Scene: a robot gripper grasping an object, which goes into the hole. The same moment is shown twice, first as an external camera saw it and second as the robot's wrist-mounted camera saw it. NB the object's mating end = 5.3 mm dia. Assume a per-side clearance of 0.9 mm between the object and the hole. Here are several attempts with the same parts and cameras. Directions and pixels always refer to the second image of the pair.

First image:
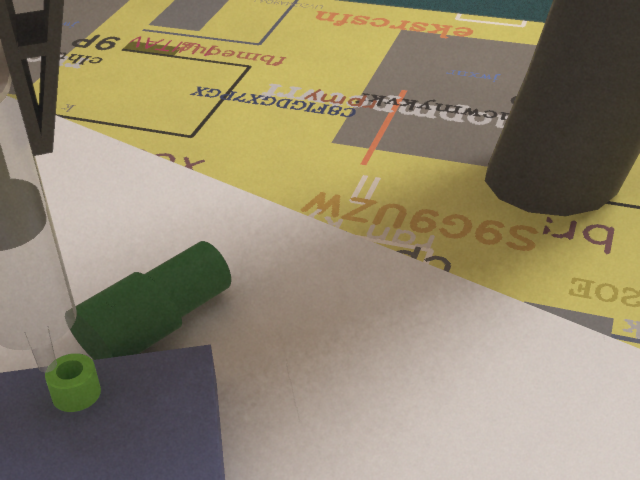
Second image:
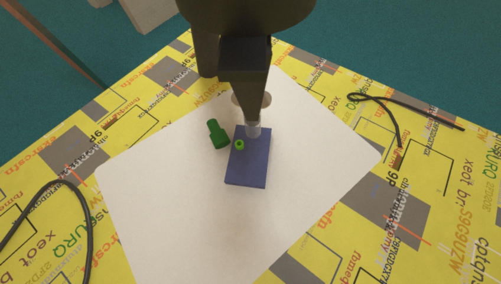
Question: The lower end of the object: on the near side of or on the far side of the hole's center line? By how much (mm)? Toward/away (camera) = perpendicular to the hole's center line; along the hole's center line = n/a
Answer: near side, 5 mm
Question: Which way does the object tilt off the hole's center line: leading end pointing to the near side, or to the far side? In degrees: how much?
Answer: 0 deg
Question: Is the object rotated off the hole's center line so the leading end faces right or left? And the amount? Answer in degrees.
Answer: 0 deg
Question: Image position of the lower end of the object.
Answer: (253, 137)
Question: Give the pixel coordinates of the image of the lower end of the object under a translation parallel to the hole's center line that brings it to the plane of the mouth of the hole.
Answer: (254, 144)

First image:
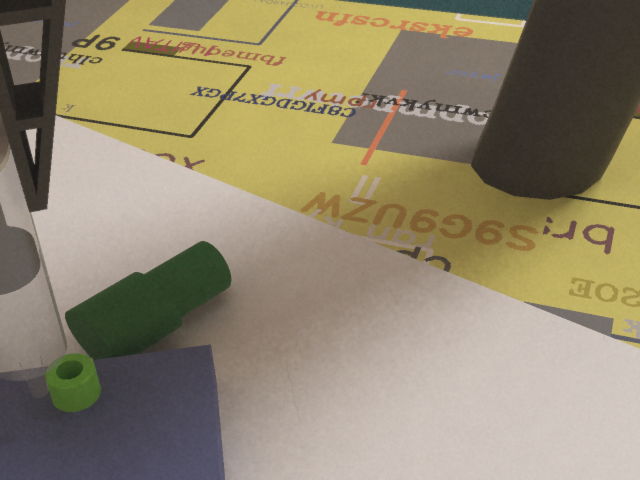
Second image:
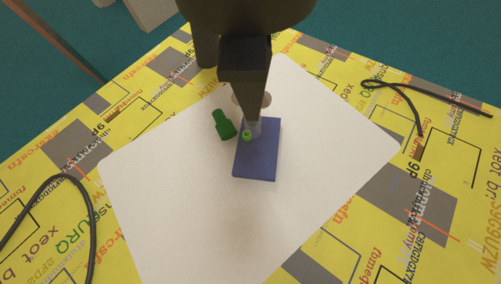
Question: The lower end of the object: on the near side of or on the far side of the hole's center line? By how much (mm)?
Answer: near side, 9 mm
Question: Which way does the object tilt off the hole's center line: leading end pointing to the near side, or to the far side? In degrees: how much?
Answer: 0 deg
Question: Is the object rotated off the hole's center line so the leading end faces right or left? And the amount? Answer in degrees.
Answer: left, 2 deg
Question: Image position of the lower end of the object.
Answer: (253, 137)
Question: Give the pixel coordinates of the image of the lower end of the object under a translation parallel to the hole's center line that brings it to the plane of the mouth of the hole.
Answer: (253, 138)

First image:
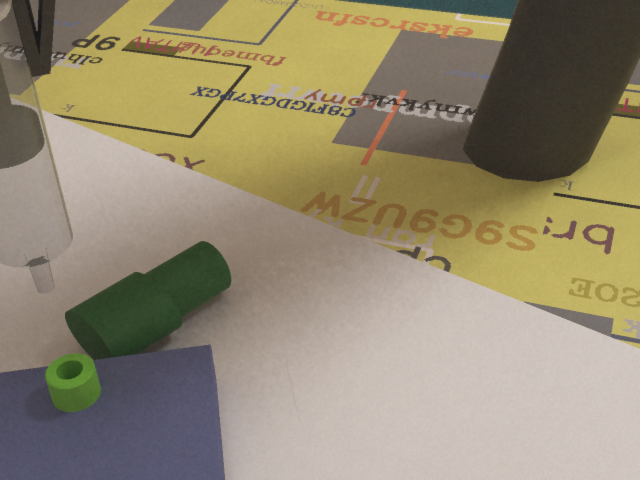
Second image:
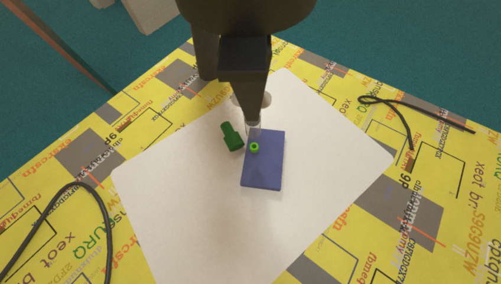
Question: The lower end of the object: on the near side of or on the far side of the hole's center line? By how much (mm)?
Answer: 0 mm
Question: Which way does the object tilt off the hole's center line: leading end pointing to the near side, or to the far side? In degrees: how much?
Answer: 0 deg
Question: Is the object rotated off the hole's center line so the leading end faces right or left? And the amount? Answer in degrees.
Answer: 0 deg
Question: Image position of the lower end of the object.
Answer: (253, 137)
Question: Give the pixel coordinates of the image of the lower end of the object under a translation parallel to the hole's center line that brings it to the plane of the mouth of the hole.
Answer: (254, 146)
